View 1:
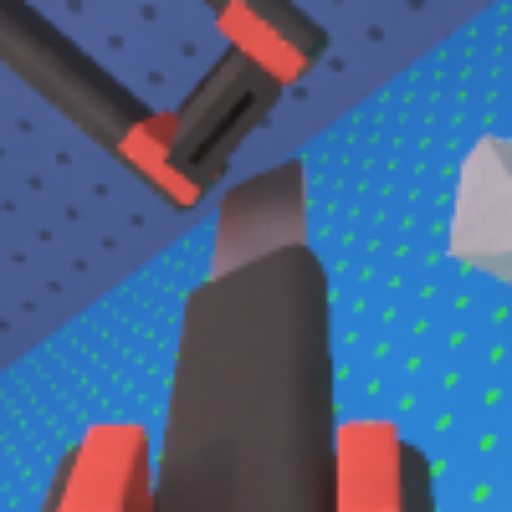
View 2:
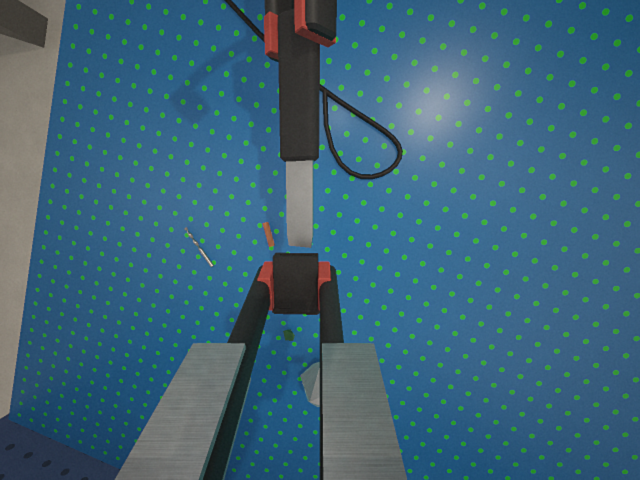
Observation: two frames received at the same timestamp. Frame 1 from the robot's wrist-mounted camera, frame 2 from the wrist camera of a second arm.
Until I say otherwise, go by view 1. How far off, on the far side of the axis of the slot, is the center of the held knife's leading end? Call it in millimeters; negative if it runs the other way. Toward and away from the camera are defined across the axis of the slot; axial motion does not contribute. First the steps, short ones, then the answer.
View 1: tip at (263, 173), slot at (221, 129)
View 2: tip at (299, 246), slot at (295, 255)
Let g be the gap along the axis, d the offset away from view 1's camera, and s the offset to the right in view 1
s ≈ 10.1 mm
In view 1 it looks 6.2 mm out along the axis: 0.31 g + 0.95 d - 0.06 s = 6.2
In view 2 it looks 5.3 mm out along the axis: 0.96 g + 0.1 d + 0.26 s = 5.3
Solving: g = 2.1 mm, d = 6.5 mm
Answer: 6.5
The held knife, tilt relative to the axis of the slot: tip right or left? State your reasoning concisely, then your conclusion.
Tip at (263, 173)
50 mm back along its center line: (257, 281)
If it were straight, that would be at (247, 273)
The difference has a component of 11.7 px right
At about 5.99 px/mm, that's 11.7 / 5.99 = 2.0 mm
Its rear end leans asin(2.0 / 50) = 2° that way, so its tip points left
Answer: Left
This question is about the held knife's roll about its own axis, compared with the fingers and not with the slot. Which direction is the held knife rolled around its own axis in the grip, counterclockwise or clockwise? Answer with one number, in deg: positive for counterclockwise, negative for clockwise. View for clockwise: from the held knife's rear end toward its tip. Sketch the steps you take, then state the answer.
Across its tip, its midline runs from (229, 190) to (298, 156)
Square in the fingers, that would run from (224, 174) to (303, 173)
So it's rolled about 26° counterclockwise
Answer: 26
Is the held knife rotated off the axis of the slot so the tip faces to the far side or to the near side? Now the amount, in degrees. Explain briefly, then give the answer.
If it were straight, the held knife would be seen about 20° from end-on
It's seen about 21° from end-on
Its rear end leans 21 - 20 = 1° to the far side, so its tip points to the near side
Answer: Near side, 1°
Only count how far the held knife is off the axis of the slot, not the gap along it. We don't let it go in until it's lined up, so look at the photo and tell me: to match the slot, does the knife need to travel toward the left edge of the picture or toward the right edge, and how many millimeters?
Toward the left edge, 10.1 mm
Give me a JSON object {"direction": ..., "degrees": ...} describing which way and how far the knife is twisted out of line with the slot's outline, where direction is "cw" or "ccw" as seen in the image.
{"direction": "cw", "degrees": 22}
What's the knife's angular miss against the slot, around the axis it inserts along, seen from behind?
22 degrees clockwise
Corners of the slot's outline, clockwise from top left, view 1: (247, 89), (257, 97), (196, 167), (187, 160)
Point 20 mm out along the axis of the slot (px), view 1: (212, 161)
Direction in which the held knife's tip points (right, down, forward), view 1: [-0.04, -0.46, 0.89]
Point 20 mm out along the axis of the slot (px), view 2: (295, 221)
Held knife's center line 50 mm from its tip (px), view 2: (299, 165)
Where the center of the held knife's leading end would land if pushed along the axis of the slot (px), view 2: (300, 249)
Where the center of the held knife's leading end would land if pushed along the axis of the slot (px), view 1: (264, 170)
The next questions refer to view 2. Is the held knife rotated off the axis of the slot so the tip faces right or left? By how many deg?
0°
